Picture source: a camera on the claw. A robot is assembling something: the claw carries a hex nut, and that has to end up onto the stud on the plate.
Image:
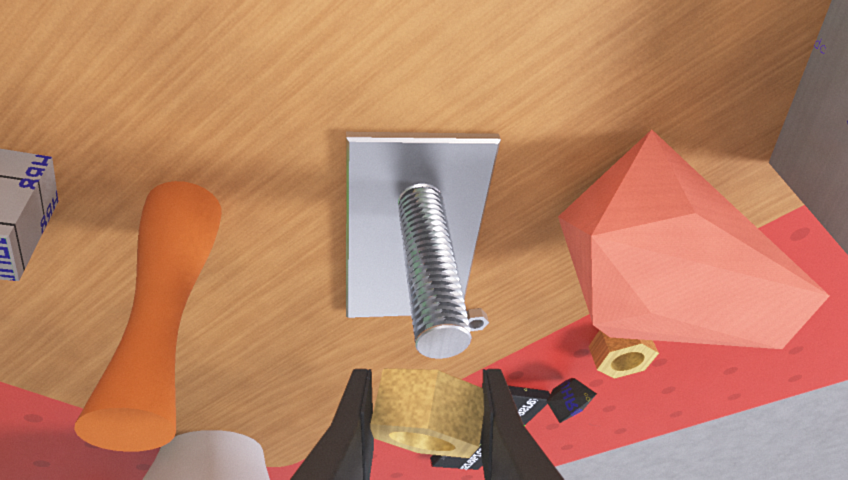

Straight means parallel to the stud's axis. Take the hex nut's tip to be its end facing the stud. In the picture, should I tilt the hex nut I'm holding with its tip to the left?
Yes
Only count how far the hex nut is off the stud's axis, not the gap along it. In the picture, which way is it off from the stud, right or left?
left
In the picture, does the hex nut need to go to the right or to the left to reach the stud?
It needs to go to the right.
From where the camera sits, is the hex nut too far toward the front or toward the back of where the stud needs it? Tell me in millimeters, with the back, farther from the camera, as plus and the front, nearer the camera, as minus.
-1 mm
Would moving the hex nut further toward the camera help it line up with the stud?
No
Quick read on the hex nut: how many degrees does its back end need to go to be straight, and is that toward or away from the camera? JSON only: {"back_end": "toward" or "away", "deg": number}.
{"back_end": "toward", "deg": 12}
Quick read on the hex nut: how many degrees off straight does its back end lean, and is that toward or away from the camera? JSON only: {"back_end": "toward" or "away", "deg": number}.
{"back_end": "away", "deg": 12}
